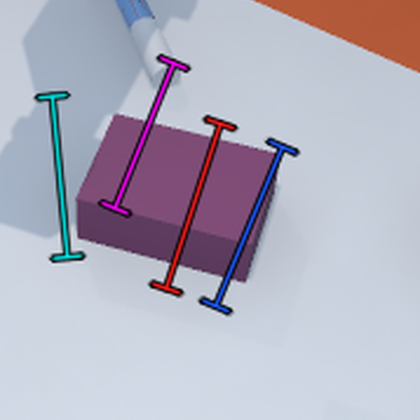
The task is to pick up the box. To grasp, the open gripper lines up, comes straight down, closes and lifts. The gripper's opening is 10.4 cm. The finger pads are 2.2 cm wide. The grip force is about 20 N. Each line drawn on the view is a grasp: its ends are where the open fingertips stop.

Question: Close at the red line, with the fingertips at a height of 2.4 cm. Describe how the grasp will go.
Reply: It's held firmly, and lifts cleanly.
